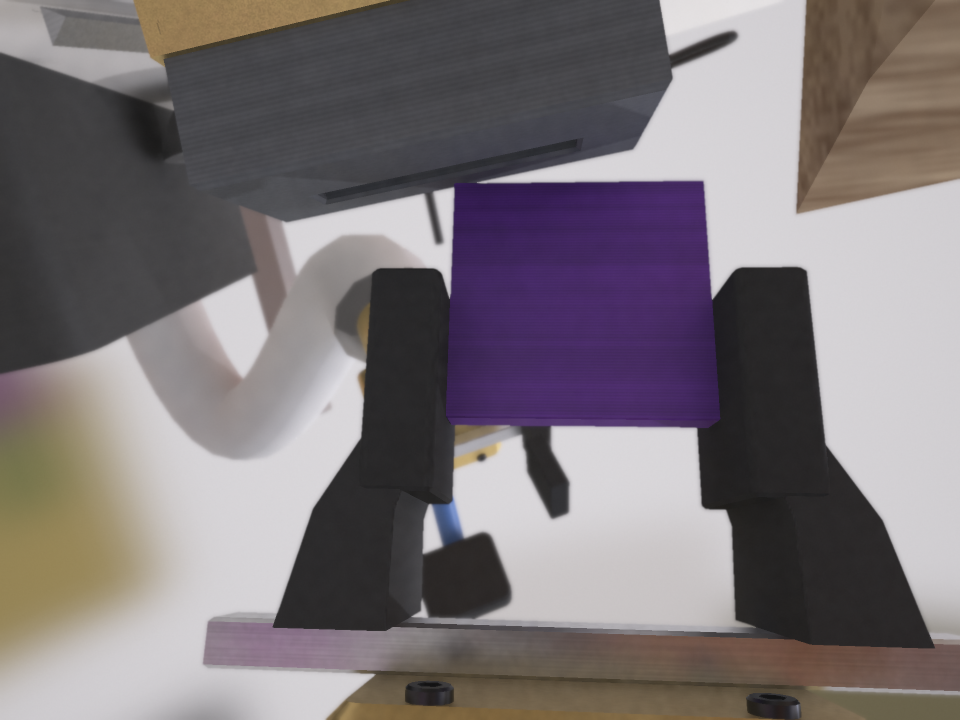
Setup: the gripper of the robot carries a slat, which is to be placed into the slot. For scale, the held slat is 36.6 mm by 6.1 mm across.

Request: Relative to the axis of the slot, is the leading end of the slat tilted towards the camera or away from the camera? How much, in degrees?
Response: Away, 19.2°
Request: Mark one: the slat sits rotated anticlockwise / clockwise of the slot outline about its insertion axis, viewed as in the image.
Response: clockwise
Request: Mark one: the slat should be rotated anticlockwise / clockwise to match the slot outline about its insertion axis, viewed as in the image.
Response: anticlockwise
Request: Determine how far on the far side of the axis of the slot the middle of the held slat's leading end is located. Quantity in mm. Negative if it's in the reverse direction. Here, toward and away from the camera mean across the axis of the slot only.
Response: 9.9
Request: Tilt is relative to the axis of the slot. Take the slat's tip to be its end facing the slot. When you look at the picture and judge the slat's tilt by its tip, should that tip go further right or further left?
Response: The tip should go further left.
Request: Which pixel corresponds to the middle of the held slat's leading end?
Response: [576, 191]
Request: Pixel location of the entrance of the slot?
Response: [446, 173]
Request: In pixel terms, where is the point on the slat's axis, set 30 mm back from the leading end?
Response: [579, 383]
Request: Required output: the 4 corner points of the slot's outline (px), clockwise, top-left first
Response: [313, 196], [579, 139], [576, 150], [327, 203]
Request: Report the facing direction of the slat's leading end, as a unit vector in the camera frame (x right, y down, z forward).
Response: [0.02, -0.96, 0.26]
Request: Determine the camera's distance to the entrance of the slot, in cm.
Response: 10.2 cm
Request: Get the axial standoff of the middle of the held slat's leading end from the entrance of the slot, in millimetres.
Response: 4.4 mm
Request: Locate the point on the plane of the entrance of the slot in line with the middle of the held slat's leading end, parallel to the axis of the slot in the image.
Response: [570, 162]
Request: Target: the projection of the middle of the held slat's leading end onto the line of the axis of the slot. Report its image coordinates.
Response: [452, 204]
